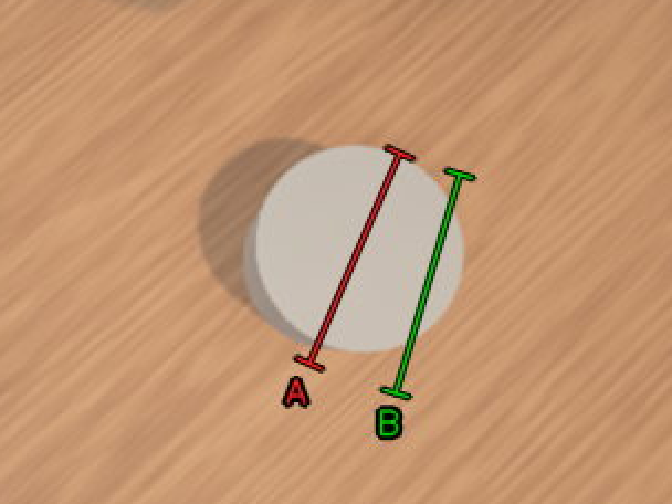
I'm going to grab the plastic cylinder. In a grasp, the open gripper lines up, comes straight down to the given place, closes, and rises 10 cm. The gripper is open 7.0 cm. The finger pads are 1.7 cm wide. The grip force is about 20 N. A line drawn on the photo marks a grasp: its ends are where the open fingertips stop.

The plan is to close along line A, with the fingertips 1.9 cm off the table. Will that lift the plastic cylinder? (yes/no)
yes
